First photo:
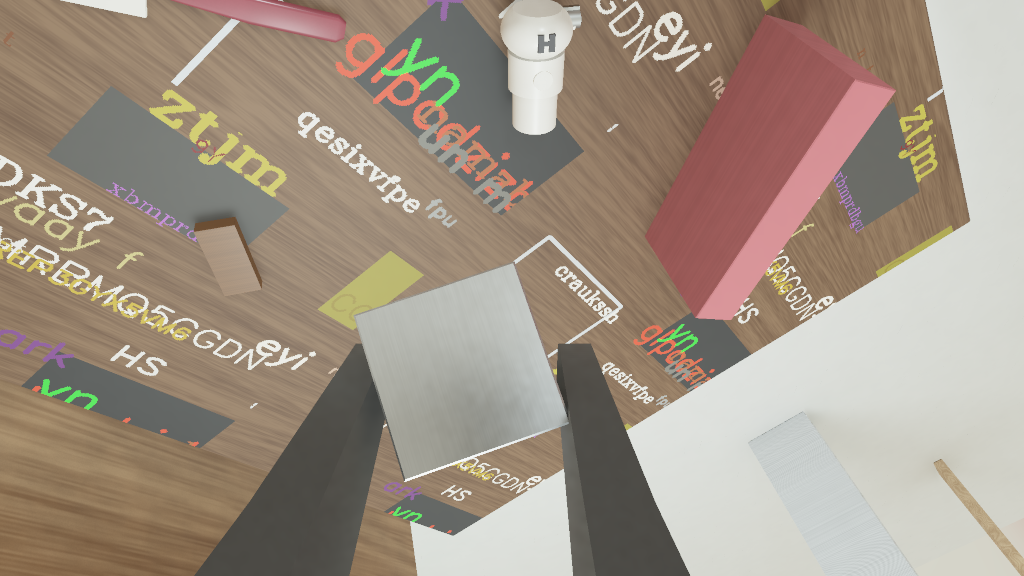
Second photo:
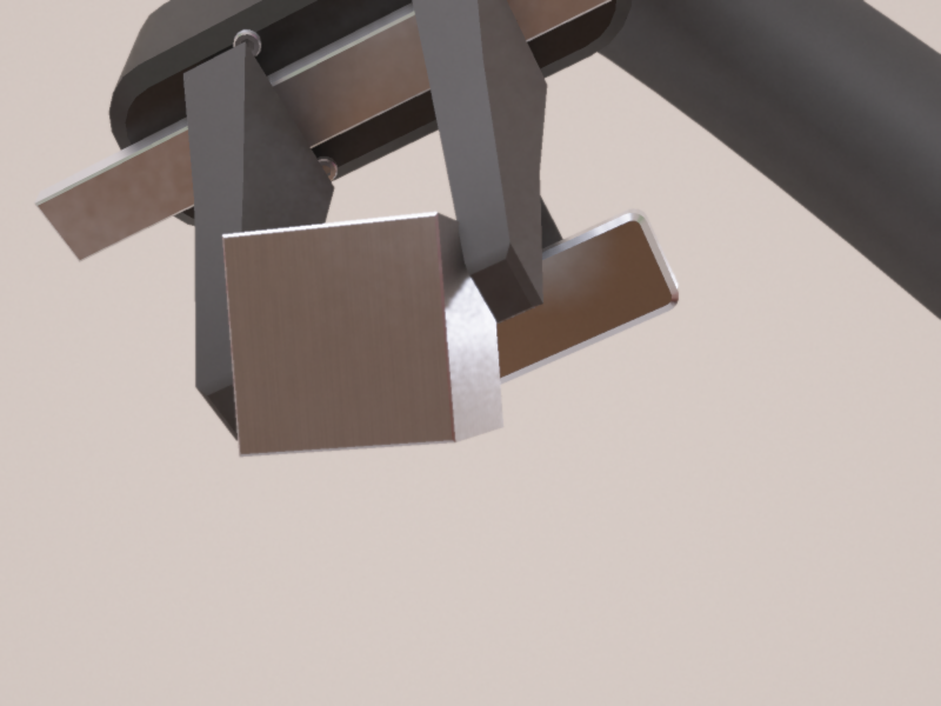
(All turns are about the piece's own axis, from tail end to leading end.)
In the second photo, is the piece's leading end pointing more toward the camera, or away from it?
toward
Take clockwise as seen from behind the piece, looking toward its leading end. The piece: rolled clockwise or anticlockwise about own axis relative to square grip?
anticlockwise
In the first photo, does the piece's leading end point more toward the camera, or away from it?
away
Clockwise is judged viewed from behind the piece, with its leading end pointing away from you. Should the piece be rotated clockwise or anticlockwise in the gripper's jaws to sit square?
clockwise
